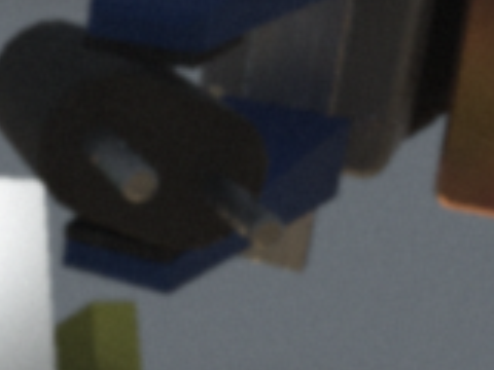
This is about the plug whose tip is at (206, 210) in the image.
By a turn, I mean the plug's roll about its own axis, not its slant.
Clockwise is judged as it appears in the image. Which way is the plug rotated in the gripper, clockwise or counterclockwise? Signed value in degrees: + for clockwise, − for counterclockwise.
20.8
